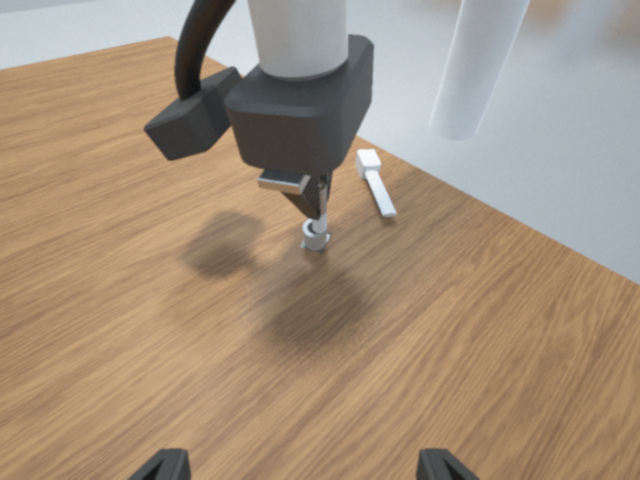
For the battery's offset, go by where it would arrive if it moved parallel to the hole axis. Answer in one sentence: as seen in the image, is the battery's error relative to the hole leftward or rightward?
Its error is rightward.
